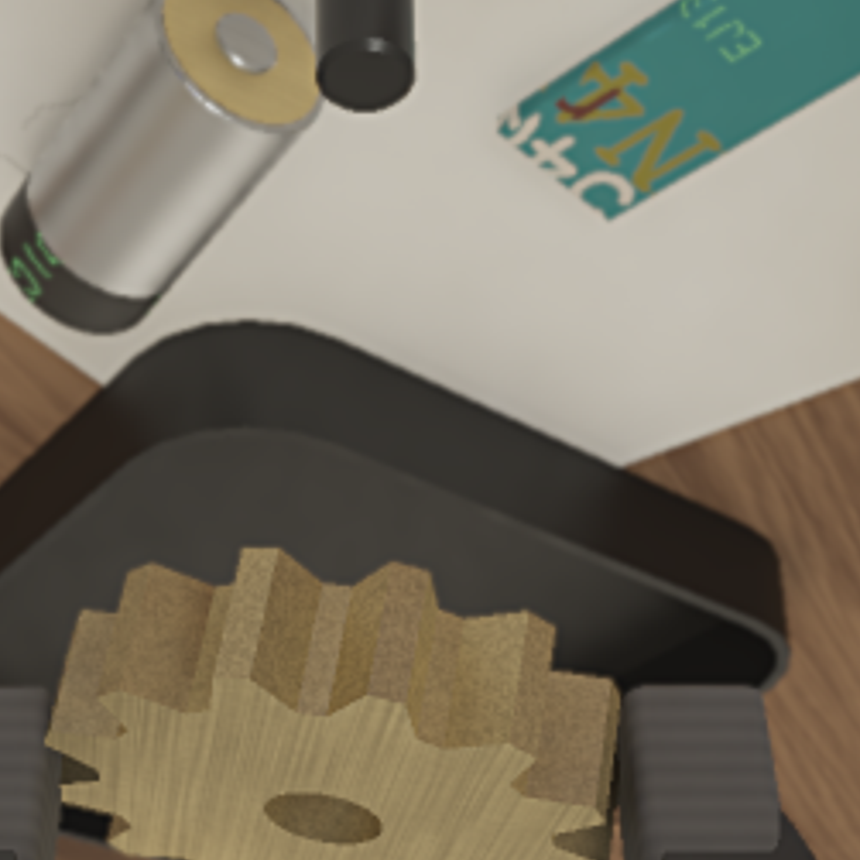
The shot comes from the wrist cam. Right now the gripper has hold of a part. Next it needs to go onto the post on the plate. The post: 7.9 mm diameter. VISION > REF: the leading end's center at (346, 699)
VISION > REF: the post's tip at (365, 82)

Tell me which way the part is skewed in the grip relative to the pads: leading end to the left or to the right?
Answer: right

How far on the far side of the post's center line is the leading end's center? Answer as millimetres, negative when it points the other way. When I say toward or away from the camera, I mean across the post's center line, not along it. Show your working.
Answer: Leading end at (346, 699), post at (365, 82)
Gap along the axis ≈ 49.6 mm
Pushed straight on, it lands at (345, 156)
Its miss has a component of 73.7 px further from the camera
Scale that way ≈ 9.07 px/mm
Offset = 73.7 / 9.07 = 8.1 mm
Final answer: +8.1

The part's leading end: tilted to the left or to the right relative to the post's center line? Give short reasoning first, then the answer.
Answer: Leading end at (346, 699)
10 mm back along its center line: (321, 828)
If it were straight, that would be at (346, 831)
The difference has a component of 25.2 px to the left
At about 14.72 px/mm, that's 25.2 / 14.72 = 1.7 mm
Its tail end leans asin(1.7 / 10) = 10° that way, so its leading end points to the right
Final answer: right

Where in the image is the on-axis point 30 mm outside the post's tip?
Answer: (368, 400)

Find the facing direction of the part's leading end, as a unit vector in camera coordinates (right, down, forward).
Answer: [0.18, -0.88, 0.43]

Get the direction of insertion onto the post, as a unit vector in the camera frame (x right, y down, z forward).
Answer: [0.01, -0.90, 0.44]

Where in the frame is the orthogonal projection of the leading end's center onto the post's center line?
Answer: (370, 644)
